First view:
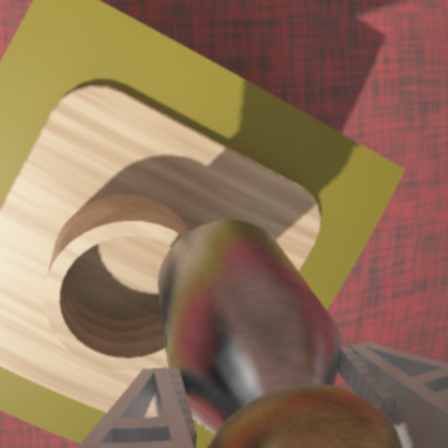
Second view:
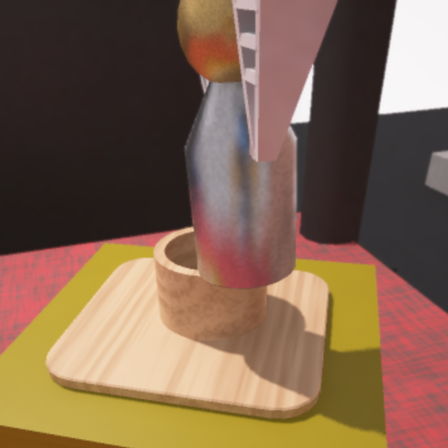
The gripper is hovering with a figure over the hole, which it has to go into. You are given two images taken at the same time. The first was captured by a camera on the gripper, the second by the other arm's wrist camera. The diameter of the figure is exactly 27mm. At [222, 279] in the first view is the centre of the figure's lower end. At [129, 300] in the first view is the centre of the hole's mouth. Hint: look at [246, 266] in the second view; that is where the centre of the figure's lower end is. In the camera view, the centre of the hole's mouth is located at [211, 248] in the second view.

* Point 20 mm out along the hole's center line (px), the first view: [136, 346]
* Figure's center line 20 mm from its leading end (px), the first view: [242, 327]
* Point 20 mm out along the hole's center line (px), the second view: [209, 184]
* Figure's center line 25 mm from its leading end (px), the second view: [241, 176]
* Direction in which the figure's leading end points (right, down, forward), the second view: [0.10, 0.83, 0.55]
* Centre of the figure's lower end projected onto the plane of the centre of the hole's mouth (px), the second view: [246, 274]
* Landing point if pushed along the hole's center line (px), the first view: [220, 275]
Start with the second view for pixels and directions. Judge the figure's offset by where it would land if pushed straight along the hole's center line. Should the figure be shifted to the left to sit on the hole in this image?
Yes
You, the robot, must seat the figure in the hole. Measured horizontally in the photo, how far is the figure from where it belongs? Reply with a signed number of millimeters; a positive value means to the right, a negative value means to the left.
+10.3 mm
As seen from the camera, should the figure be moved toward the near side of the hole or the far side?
far
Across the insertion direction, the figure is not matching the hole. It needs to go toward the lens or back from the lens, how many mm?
Back from the lens, 16.7 mm.
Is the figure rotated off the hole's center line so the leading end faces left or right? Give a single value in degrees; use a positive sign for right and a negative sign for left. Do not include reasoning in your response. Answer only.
+4
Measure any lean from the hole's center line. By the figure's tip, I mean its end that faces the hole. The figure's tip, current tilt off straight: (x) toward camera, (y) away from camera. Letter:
x
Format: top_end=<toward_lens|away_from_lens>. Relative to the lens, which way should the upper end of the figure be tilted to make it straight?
top_end=toward_lens
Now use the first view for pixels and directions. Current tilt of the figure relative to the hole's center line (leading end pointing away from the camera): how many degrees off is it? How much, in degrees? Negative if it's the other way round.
-2
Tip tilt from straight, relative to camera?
2° toward the camera.
